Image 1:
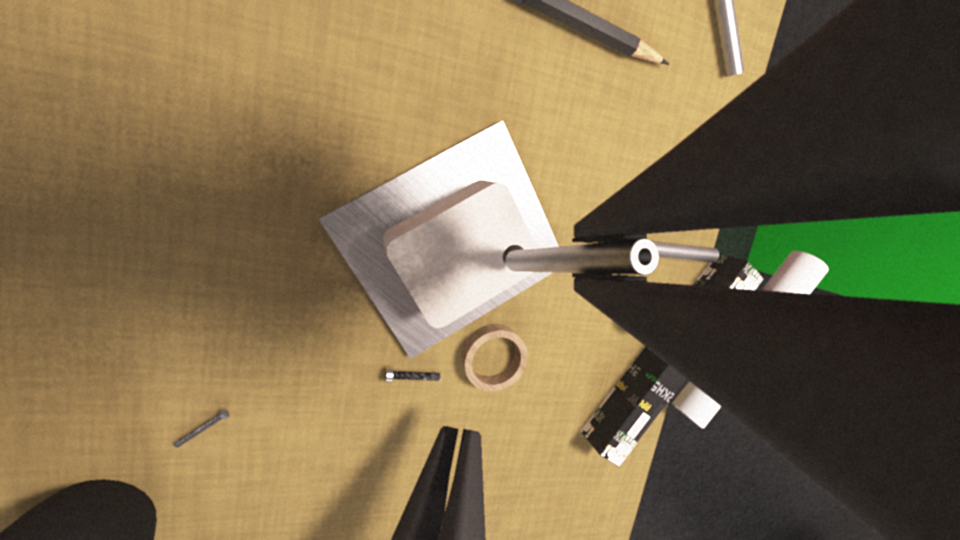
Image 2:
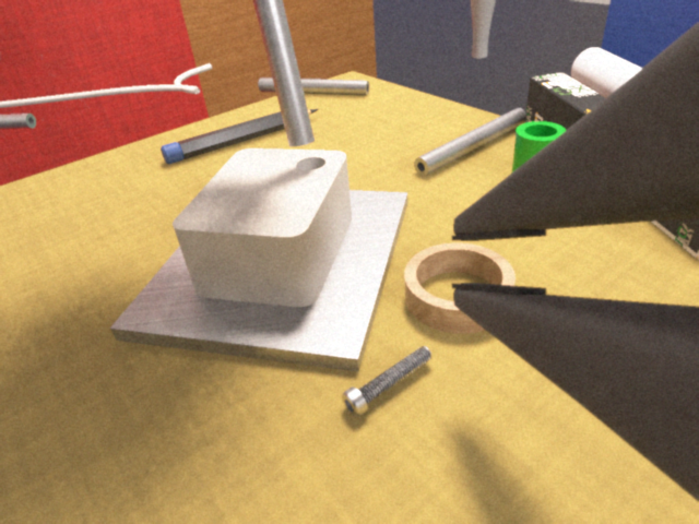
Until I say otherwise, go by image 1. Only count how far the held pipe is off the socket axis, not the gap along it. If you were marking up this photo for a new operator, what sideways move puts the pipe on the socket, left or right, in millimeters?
Right, 2.8 mm

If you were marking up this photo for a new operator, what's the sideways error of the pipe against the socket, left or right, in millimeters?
Left, 2.8 mm

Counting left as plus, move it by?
-2.8 mm

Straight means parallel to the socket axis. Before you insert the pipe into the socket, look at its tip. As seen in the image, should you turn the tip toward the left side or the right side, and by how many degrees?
The right side, 5.3 degrees

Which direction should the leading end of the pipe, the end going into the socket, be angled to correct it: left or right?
right

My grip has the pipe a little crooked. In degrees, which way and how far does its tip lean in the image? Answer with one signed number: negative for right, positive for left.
5.3°

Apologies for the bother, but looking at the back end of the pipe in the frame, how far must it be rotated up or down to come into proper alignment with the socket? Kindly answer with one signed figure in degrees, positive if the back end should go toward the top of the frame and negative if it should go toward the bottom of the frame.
-14.0°
